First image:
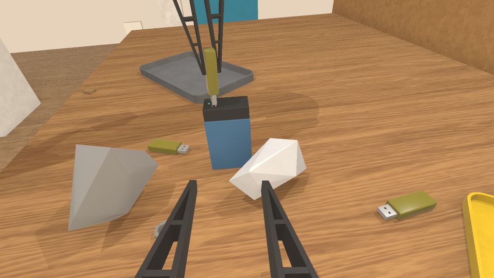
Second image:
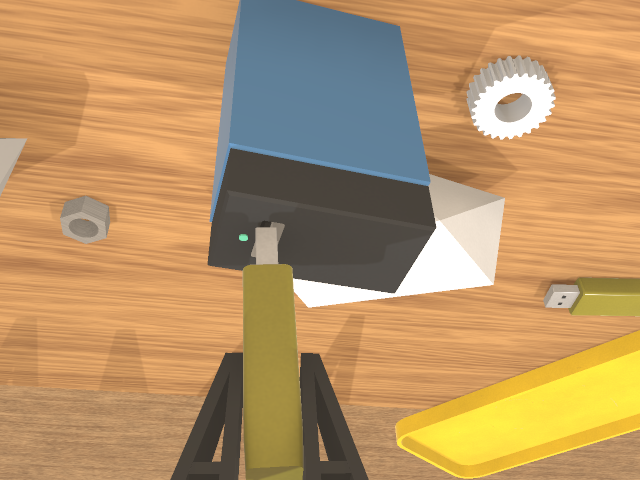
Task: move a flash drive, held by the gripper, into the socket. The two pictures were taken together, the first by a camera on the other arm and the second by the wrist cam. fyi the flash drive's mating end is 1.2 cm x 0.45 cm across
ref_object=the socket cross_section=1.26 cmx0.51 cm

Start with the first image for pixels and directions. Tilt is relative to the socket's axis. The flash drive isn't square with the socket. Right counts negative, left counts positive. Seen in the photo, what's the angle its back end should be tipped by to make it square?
2.7°

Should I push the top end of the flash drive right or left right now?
Left

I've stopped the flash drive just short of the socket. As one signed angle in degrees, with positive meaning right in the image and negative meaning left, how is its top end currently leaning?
2.7°

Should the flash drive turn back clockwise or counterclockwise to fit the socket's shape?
clockwise
